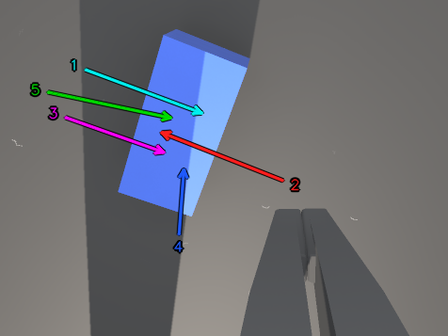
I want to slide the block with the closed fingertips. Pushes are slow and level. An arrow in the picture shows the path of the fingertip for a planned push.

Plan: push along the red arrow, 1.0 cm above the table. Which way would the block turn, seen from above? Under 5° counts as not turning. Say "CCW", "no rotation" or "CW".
CW

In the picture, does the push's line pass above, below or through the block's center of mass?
Below it

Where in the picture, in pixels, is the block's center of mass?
(184, 124)

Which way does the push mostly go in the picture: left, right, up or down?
left

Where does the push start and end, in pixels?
From (282, 180) to (162, 132)
